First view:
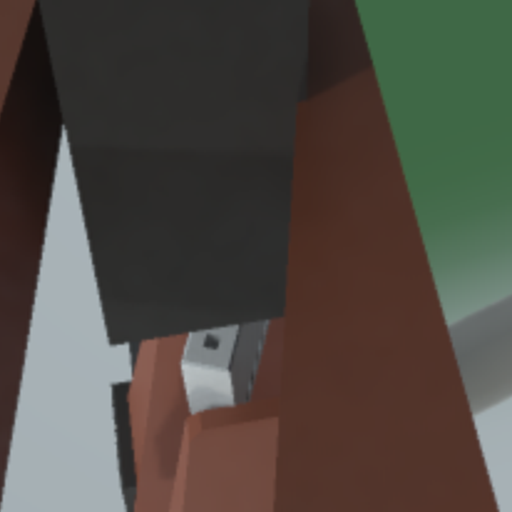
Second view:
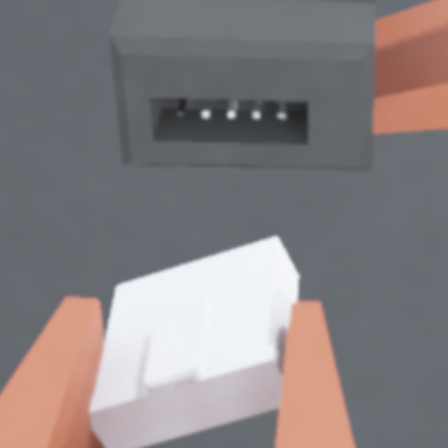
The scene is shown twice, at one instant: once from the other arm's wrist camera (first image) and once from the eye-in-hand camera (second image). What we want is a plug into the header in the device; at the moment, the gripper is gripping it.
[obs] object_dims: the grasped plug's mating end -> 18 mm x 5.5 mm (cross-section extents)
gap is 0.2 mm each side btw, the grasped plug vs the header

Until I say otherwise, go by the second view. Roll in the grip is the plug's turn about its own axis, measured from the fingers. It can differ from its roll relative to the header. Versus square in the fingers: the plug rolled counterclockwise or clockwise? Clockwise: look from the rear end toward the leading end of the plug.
counterclockwise

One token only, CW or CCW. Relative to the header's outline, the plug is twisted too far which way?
CCW

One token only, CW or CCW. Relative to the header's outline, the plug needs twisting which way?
CW

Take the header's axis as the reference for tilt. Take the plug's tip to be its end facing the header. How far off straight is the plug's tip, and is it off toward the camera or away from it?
2°, toward the camera

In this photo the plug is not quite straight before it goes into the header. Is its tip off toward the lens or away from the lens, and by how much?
Toward the lens, 2°

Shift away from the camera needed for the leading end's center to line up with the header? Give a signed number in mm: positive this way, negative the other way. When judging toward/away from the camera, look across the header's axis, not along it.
-1.9

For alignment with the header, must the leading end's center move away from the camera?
no
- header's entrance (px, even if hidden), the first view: [198, 171]
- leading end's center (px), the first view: [225, 291]
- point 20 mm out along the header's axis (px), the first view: [205, 262]
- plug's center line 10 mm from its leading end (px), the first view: [230, 328]
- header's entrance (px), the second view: [230, 121]
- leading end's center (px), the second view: [207, 279]
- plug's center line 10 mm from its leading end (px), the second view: [198, 344]
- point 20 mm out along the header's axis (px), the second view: [213, 219]
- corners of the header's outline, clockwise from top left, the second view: [149, 97], [307, 101], [308, 144], [153, 141]
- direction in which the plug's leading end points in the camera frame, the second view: [-0.04, -0.63, 0.78]
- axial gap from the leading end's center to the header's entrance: 27.9 mm
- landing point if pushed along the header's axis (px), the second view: [231, 135]
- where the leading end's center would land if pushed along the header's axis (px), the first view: [218, 169]
